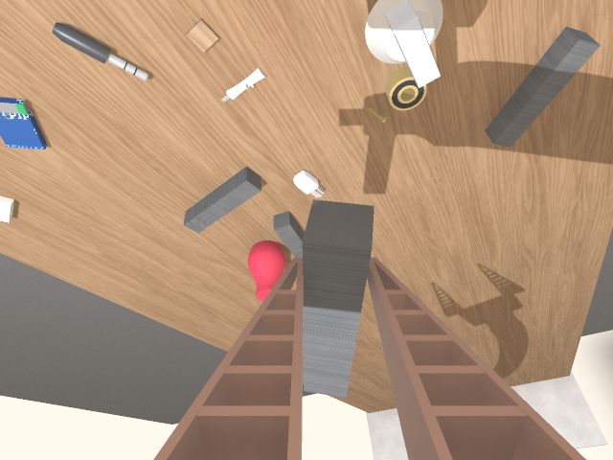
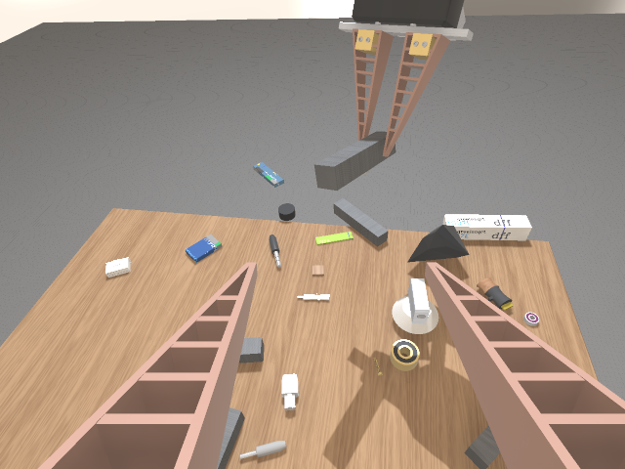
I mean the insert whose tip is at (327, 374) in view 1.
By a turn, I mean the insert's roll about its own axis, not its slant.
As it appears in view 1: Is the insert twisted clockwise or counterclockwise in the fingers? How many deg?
clockwise, 10 degrees

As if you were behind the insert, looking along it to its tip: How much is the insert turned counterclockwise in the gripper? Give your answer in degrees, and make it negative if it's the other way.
-10
